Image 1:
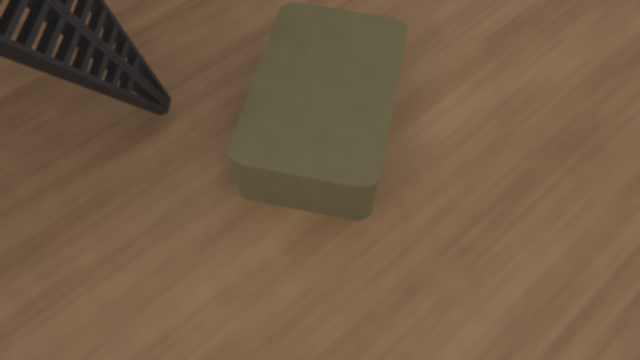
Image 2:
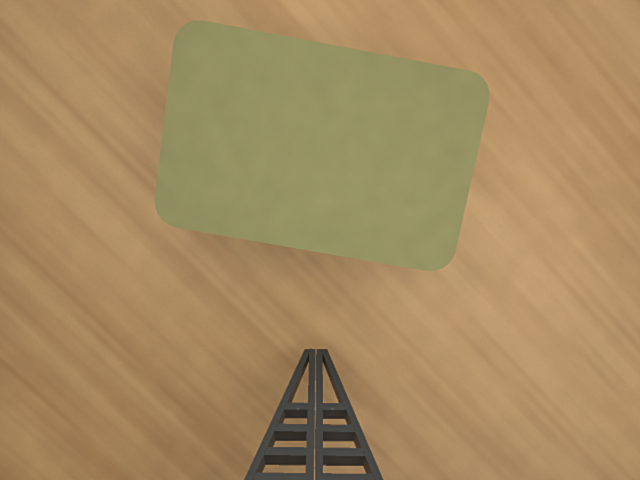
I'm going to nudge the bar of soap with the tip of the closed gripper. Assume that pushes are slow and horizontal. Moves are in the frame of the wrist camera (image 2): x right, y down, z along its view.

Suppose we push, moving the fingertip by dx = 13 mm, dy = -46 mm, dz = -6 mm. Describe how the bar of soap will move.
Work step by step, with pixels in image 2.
The push goes from (315, 352) to (357, 205).
In image 2, it goes mostly up.
The center of mass is at (319, 154).
The push's line passes right of the center of mass.
Pushing up, right of the center of mass, turns it counterclockwise.
Answer: It slides, and turns counterclockwise by about 15° (seen from above).
